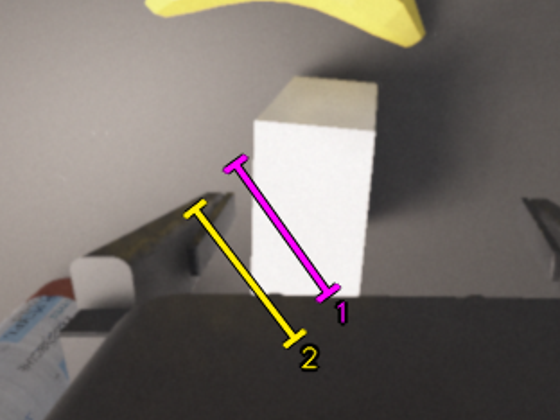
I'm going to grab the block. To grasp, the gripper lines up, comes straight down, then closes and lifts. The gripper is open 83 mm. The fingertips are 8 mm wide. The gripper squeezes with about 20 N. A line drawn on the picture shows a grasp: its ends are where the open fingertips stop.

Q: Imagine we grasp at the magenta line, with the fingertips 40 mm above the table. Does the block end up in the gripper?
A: No.
